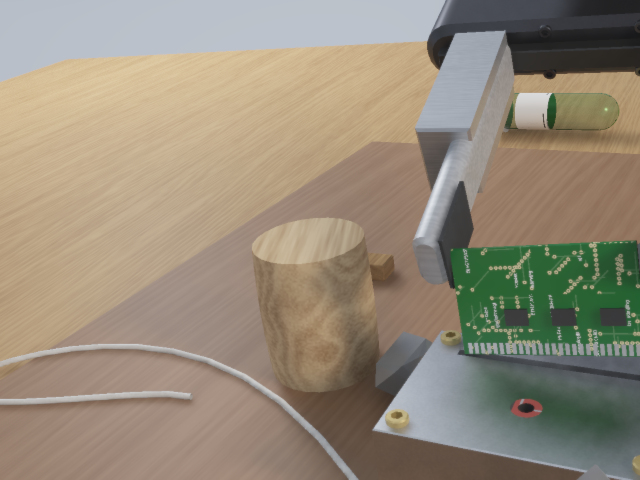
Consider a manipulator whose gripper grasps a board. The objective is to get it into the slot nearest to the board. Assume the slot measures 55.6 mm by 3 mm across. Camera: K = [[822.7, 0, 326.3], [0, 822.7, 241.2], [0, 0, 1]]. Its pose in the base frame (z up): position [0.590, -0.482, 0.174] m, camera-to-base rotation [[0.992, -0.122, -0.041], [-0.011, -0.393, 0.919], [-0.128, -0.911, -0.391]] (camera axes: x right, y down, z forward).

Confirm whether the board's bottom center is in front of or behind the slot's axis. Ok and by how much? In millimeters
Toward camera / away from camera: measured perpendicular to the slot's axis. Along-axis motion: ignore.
Behind, 0.5 mm
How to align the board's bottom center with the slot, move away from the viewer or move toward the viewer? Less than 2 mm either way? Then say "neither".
neither
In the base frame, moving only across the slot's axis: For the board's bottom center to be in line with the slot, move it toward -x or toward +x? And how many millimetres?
-x, 1.8 mm
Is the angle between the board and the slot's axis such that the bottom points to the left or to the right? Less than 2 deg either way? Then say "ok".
Right
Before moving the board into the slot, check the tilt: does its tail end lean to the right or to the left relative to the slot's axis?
Left
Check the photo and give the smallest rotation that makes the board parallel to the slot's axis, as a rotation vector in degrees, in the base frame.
[9, 3, 0]
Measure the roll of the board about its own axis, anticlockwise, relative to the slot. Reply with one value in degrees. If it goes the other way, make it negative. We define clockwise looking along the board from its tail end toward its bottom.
3
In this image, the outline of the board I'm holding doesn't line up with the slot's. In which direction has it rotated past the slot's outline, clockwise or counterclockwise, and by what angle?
Counterclockwise, 3°.
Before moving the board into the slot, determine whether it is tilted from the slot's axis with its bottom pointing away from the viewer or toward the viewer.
Toward
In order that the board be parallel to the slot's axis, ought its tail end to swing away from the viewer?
No
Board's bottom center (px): [551, 354]
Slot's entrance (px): [546, 364]
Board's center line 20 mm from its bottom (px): [544, 292]
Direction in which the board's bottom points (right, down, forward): [0.18, 0.96, 0.24]
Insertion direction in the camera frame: [0.13, 0.91, 0.39]
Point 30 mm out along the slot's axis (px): [543, 276]
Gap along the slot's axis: 3.2 mm
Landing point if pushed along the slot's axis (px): [552, 363]
